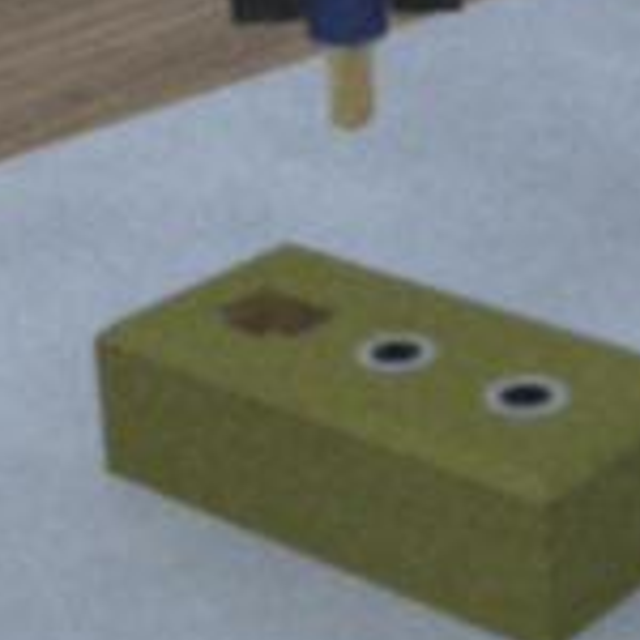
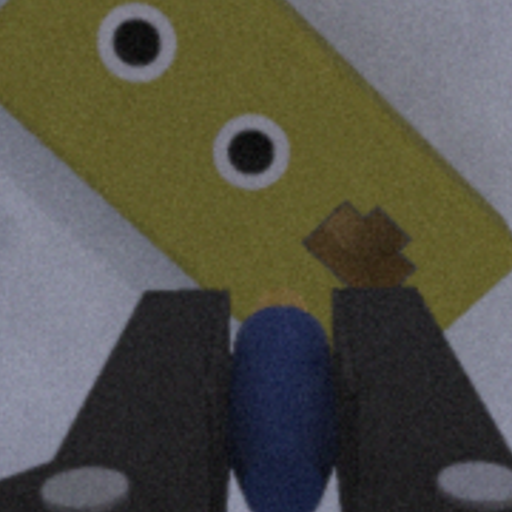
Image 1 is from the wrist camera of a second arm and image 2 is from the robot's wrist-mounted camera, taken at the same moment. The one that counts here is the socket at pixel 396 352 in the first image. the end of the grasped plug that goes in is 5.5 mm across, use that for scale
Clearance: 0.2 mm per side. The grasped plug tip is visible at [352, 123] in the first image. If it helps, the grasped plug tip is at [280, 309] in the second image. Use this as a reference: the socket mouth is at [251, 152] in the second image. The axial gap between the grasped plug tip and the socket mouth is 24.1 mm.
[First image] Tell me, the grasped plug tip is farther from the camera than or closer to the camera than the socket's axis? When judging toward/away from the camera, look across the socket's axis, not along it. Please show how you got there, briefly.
The first image: leading end at [352, 123], socket at [396, 352]
The second image: leading end at [280, 309], socket at [251, 152]
Let g be the gap along the axis, d the offset away from the first image's camera, and s the offset to the right in the first image
s ≈ -3.7 mm
In the first image it looks 26.6 mm out along the axis: 0.9 g + 0.44 d = 26.6
In the second image it looks 16.3 mm out along the axis: 0.24 g + 0.97 d + 0.07 s = 16.3
Solving: g = 24.1 mm, d = 11.1 mm
So: Farther
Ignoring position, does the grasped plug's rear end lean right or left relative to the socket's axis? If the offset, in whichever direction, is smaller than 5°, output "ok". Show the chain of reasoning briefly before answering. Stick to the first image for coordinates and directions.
Leading end at [352, 123]
10 mm back along its center line: [348, 41]
If it were straight, that would be at [348, 41]
The difference has a component of 0.0 px left
At about 8.79 px/mm, that's 0.0 / 8.79 = 0.0 mm
Its rear end leans asin(0.0 / 10) = 0° that way
So: ok
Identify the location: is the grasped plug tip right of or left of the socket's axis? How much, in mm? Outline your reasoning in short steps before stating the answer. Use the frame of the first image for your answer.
Leading end at [352, 123], socket at [396, 352]
Gap along the axis ≈ 24.1 mm
Pushed straight in, it lands at [362, 313]
Its miss has a component of 31.9 px left
Scale that way ≈ 8.61 px/mm
Offset = 31.9 / 8.61 = 3.7 mm
So: 3.7 mm left
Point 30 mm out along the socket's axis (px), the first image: [384, 106]
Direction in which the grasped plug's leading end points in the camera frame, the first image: [0.01, 0.96, 0.29]
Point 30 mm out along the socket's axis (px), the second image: [245, 224]
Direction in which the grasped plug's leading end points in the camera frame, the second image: [-0.01, -0.30, 0.96]
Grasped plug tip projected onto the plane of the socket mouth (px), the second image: [279, 239]
